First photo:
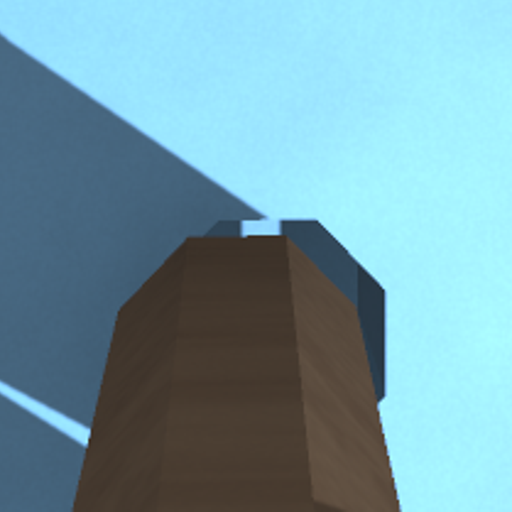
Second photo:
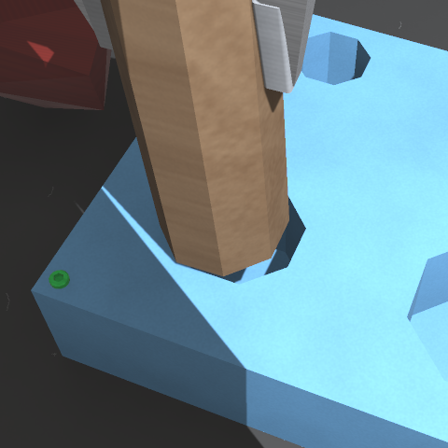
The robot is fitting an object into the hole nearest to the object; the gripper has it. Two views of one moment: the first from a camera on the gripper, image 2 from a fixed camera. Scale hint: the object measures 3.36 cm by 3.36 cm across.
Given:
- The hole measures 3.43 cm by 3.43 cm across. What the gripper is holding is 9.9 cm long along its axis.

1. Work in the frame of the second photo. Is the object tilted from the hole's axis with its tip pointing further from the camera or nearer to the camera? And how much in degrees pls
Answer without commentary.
1 deg nearer
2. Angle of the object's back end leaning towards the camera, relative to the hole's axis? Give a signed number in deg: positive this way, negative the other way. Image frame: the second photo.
-1
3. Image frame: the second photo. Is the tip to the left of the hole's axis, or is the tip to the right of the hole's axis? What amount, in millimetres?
4.2 mm left
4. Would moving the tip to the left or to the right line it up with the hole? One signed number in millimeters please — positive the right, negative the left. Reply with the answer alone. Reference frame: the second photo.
4.2
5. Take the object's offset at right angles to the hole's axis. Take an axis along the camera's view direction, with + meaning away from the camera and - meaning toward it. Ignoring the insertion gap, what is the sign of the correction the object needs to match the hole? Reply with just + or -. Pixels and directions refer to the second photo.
-
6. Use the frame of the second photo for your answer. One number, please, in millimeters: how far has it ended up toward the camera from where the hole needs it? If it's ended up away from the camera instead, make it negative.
-1.0 mm
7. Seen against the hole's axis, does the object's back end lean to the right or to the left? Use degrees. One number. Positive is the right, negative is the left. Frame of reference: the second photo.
-2
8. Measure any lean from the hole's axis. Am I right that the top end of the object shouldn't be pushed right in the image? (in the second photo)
No
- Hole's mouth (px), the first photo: [266, 345]
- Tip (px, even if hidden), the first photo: [237, 357]
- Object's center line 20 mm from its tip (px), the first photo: [237, 425]
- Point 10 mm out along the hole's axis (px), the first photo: [271, 377]
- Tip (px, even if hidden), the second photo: [225, 225]
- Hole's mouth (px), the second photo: [240, 228]
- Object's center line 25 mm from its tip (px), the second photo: [215, 166]
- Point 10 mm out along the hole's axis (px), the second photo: [238, 207]
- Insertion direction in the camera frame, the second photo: [-0.03, 0.57, 0.82]
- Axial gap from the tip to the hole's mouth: 0.8 mm
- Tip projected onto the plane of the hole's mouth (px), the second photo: [225, 227]
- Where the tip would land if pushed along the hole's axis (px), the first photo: [237, 354]
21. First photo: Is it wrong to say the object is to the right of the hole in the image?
Yes
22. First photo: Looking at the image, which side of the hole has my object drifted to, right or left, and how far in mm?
Left, 4.3 mm
